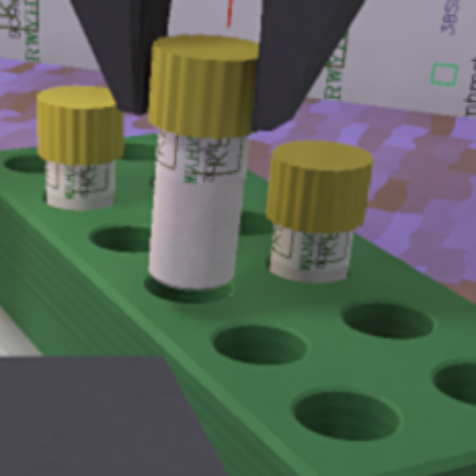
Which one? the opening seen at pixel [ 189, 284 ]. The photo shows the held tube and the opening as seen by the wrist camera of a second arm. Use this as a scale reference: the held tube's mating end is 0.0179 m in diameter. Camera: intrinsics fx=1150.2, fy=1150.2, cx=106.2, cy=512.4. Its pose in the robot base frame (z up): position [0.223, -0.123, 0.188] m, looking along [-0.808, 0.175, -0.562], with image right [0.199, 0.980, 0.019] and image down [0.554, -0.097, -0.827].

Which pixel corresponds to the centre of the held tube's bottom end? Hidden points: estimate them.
(190, 275)

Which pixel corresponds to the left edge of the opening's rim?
(146, 282)

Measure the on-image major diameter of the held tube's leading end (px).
76

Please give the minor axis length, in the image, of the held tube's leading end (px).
29

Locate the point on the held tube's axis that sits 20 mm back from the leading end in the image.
(199, 182)

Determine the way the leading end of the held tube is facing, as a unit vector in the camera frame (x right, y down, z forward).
[-0.05, 0.83, 0.56]

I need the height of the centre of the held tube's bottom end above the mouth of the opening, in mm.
7.4

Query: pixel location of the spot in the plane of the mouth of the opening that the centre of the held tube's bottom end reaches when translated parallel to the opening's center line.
(188, 307)

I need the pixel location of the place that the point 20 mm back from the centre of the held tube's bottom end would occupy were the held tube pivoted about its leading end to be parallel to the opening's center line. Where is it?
(196, 182)

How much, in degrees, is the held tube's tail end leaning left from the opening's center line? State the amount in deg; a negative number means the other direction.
-2

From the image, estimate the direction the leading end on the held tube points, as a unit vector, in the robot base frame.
[0.00, -0.03, -1.00]

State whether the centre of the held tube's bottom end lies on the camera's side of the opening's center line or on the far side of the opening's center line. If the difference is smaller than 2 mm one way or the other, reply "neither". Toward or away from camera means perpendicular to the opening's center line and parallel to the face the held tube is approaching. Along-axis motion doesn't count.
camera's side

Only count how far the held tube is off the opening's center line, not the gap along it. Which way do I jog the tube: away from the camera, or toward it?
away

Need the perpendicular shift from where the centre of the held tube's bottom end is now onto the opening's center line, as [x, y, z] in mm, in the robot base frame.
[-12.0, 3.3, 0.0]

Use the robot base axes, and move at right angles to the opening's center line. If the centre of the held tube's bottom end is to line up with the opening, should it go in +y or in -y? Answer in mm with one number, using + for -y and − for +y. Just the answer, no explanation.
-3.3

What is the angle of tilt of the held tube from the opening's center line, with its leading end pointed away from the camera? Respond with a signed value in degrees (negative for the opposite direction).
0

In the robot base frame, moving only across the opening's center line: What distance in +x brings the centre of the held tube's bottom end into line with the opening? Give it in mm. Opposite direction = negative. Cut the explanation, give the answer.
-12.0
